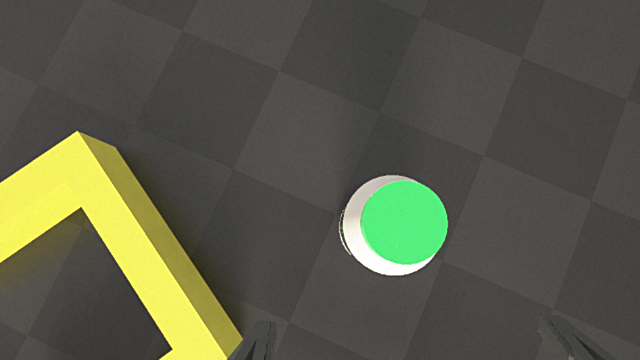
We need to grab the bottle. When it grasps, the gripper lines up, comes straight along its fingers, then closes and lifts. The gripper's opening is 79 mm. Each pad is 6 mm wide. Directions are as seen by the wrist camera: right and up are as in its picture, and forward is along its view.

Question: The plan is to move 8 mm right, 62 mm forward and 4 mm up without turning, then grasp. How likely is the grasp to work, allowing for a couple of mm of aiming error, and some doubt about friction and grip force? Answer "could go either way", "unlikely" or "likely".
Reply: unlikely

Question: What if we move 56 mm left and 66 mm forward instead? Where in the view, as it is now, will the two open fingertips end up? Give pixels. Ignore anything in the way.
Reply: (171, 276) and (342, 273)
